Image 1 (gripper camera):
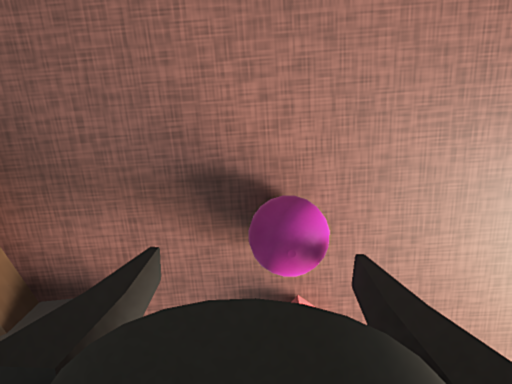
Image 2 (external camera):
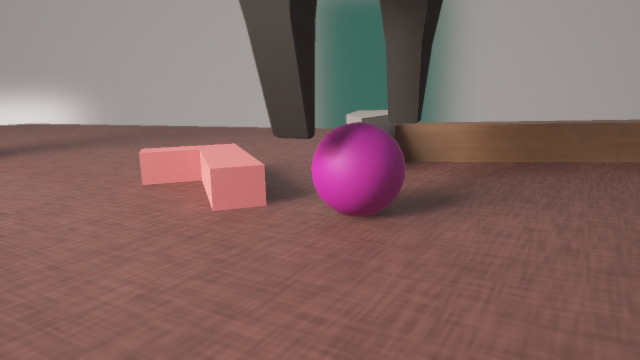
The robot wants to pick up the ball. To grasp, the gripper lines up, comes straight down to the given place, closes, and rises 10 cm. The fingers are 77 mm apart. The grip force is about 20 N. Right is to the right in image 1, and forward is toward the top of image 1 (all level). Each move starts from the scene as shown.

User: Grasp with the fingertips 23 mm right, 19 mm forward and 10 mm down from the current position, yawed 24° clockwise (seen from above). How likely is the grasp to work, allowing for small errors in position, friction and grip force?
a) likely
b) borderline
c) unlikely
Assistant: b

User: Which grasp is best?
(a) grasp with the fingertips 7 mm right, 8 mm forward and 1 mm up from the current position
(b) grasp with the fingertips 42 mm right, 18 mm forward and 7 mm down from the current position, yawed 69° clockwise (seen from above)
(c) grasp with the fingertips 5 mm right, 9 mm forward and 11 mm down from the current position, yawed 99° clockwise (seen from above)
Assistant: (c)

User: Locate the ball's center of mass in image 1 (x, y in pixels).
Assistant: (288, 235)

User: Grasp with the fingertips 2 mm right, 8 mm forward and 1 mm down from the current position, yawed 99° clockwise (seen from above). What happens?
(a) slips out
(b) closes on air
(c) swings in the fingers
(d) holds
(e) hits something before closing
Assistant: a

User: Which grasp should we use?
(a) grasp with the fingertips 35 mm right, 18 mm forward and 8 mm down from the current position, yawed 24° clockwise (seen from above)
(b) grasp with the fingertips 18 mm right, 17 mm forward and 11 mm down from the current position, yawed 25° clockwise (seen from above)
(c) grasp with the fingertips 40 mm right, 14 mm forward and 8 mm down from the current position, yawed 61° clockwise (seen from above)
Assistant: (b)

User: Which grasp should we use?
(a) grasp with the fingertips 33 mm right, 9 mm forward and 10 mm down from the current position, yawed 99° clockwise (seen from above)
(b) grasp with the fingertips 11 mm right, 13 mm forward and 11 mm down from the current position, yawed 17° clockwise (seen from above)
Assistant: (b)

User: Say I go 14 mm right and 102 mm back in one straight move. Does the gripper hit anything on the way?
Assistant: No.

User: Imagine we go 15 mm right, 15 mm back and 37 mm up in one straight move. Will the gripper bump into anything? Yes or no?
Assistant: No

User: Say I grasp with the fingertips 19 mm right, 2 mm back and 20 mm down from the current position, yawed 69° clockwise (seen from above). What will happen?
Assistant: A finger hits the L-shaped part on the way in.
